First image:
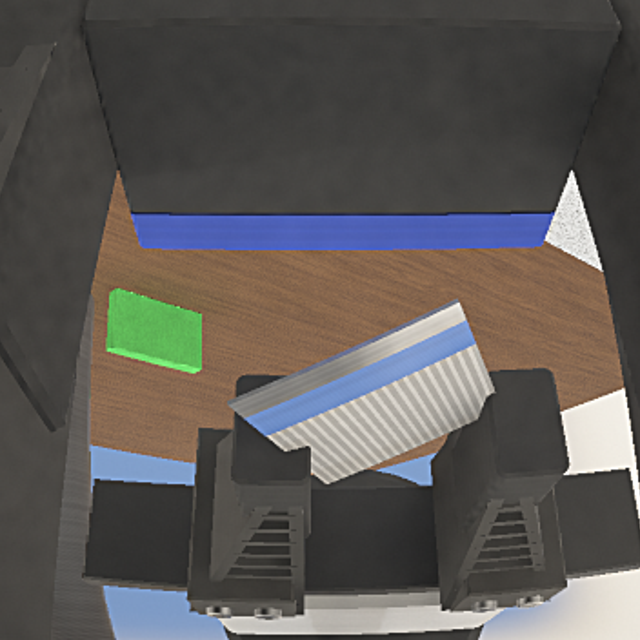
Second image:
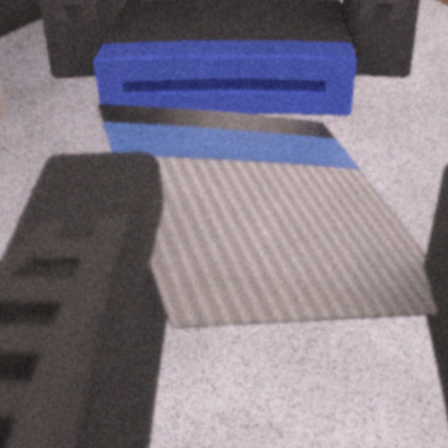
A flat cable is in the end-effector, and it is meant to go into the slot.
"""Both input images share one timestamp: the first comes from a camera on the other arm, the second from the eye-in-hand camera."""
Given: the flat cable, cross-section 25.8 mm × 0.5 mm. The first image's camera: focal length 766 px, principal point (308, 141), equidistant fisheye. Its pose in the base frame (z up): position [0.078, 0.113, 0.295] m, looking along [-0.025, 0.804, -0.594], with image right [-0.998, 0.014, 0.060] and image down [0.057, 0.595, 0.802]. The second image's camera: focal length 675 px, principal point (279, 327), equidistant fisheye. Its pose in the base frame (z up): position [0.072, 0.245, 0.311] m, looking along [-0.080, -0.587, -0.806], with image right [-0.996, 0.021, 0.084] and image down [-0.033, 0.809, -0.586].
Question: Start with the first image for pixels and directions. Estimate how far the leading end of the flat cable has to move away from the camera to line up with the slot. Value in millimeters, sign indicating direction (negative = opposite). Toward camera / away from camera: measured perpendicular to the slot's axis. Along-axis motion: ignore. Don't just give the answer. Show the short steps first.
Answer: The first image: leading end at (341, 354), slot at (342, 210)
The second image: leading end at (216, 113), slot at (224, 86)
Let g be the gap along the axis, d the offset away from the first image's camera, and s the offset to the right in the first image
s ≈ 0.8 mm
In the first image it looks 14.6 mm out along the axis: 0.62 g - 0.79 d + 0.01 s = 14.6
In the second image it looks 3.0 mm out along the axis: 0.45 g + 0.87 d - 0.19 s = 3.0
Solving: g = 17.0 mm, d = -5.2 mm
Answer: 5.2
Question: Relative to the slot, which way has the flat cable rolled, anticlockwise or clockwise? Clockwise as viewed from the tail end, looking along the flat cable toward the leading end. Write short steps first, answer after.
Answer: Across its leading end, its midline runs from (232, 401) to (453, 302)
Matched to the slot, that would run from (229, 371) to (461, 332)
So it's rolled about 16° clockwise
Answer: Clockwise
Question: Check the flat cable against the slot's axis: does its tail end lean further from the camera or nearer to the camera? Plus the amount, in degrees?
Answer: Further, 3 degrees
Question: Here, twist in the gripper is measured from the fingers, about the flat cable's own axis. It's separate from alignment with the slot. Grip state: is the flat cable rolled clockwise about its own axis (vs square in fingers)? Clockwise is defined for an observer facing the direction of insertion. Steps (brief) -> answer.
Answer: Across its leading end, its midline runs from (232, 401) to (453, 302)
Square in the fingers, that would run from (229, 371) to (461, 332)
So it's rolled about 17° clockwise
Answer: Yes
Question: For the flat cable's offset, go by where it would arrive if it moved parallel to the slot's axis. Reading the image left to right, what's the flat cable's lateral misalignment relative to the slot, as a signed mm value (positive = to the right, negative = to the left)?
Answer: +0.8 mm
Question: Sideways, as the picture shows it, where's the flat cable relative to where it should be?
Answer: Too far right
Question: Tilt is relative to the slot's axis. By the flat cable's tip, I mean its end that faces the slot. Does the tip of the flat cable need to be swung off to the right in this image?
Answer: Yes.
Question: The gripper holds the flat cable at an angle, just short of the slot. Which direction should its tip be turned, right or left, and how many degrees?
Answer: Right, 20 degrees
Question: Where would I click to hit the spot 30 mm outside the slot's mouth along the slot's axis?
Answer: (333, 365)
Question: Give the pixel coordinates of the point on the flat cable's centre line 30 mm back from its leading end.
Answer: (411, 444)
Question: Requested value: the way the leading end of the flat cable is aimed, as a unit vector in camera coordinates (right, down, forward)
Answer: [-0.34, -0.63, -0.70]
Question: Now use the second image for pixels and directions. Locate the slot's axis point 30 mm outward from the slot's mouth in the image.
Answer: (206, 227)
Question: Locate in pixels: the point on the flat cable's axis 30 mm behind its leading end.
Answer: (332, 306)
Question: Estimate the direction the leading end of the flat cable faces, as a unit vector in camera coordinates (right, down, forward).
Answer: [-0.35, -0.71, 0.61]
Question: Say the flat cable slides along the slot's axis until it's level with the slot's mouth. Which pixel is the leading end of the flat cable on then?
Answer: (225, 50)
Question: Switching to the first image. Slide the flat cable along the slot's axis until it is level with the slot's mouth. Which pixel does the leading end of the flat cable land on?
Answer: (348, 260)
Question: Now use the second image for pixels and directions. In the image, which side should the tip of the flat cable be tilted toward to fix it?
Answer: Right
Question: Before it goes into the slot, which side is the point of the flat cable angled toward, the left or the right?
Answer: It's angled toward the left.
